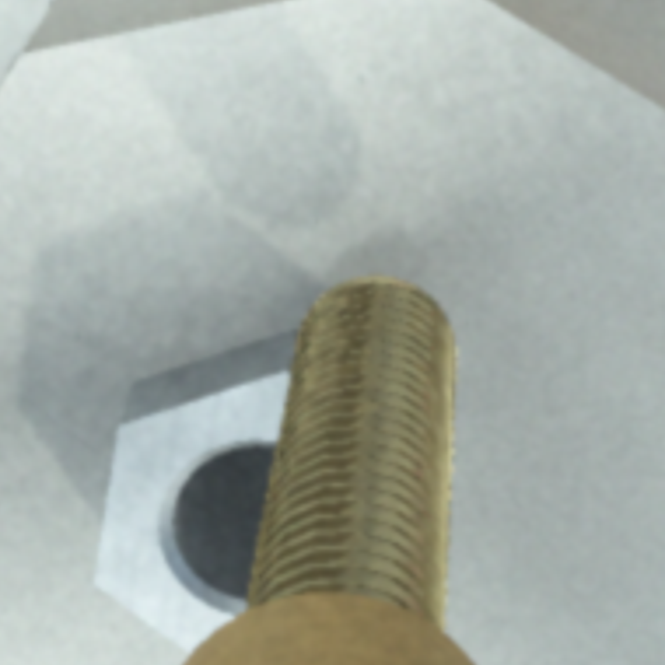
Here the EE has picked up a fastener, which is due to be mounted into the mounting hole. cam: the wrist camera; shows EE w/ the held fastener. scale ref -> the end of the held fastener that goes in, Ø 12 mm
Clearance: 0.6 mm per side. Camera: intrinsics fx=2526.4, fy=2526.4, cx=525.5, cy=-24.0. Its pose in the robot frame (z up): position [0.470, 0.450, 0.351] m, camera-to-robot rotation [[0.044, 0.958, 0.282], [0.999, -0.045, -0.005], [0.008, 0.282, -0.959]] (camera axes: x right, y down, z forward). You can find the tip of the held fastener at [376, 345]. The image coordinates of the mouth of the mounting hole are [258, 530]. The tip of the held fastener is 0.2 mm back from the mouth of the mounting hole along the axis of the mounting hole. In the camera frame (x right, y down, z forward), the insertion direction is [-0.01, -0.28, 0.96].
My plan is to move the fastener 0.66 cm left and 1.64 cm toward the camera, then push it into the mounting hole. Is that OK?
No. That move goes the wrong way. Move the fastener 0.66 cm left and 1.64 cm away from the camera. Then push it straight in.

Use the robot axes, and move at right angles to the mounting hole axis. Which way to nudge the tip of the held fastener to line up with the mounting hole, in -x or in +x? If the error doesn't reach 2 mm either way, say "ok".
+x

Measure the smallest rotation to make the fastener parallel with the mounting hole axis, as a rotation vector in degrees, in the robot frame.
[0, 0, 0]

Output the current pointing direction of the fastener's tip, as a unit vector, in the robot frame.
[0.00, 0.00, -1.00]

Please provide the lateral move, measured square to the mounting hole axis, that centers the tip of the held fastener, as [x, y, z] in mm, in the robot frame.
[14.7, -9.8, 0.0]
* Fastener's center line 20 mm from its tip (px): [361, 474]
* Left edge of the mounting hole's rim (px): [171, 517]
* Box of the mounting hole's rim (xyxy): [170, 451, 345, 608]
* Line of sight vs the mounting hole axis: 29.2°
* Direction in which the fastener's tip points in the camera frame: [-0.01, -0.28, 0.96]
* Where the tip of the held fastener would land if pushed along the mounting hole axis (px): [376, 345]
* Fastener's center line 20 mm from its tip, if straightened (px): [361, 474]
